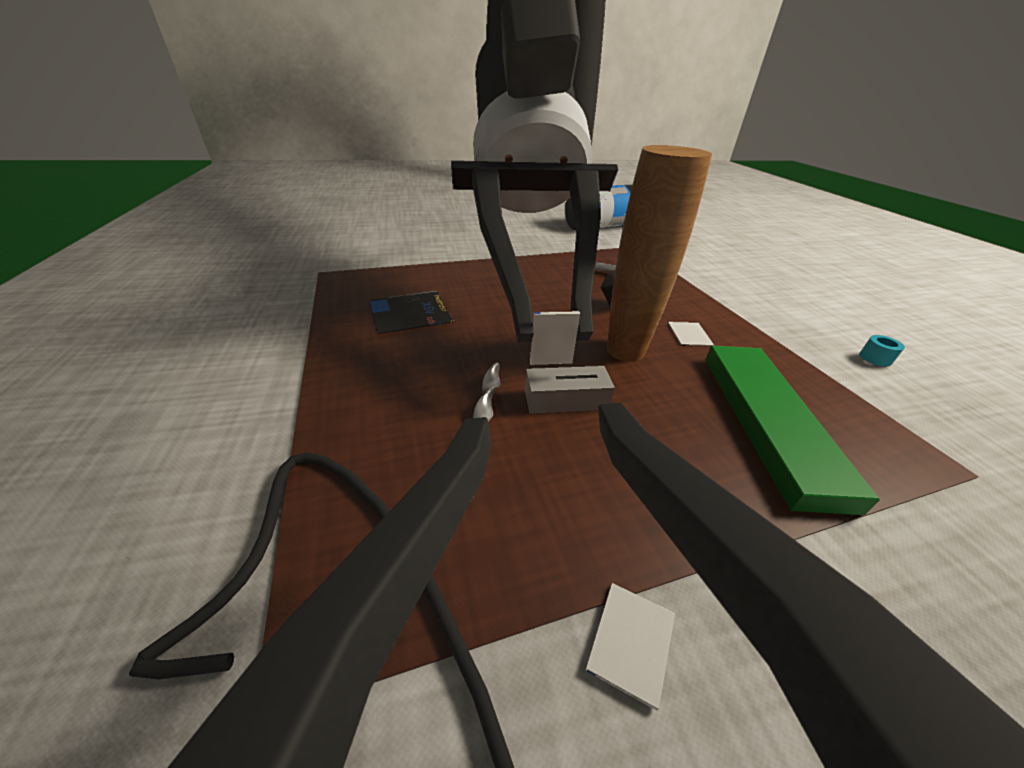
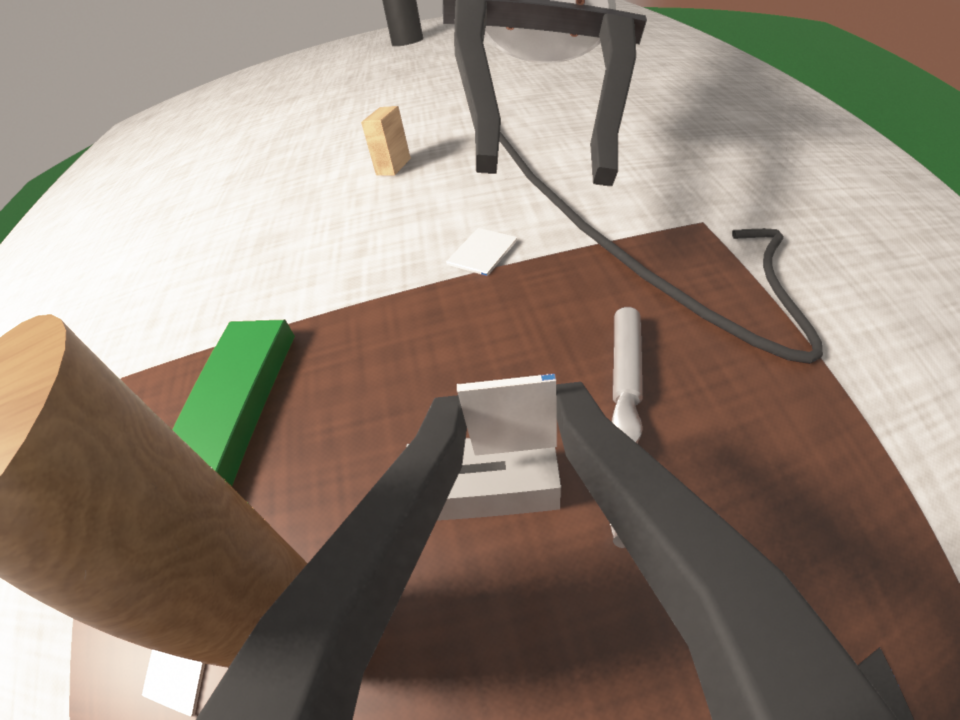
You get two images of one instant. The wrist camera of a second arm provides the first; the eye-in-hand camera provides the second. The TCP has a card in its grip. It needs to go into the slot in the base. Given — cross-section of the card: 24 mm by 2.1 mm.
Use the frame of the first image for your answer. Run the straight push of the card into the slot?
Not yet. Move the card 1.57 cm to the right and 0.42 cm away from the viewer. Then push it straight in.
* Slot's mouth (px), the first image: (576, 376)
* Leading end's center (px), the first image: (551, 363)
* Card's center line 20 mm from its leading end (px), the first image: (554, 332)
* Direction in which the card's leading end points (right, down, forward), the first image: [-0.04, 0.78, 0.63]
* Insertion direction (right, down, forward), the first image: [-0.04, 0.78, 0.63]
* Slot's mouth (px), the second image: (465, 469)
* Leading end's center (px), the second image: (515, 448)
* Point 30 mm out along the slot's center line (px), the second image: (448, 416)
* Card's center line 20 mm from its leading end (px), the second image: (510, 410)
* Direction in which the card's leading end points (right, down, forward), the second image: [0.13, 0.65, 0.75]
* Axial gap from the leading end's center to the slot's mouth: 1.03 cm
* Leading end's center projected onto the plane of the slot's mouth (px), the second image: (517, 465)
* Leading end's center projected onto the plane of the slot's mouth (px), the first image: (549, 377)
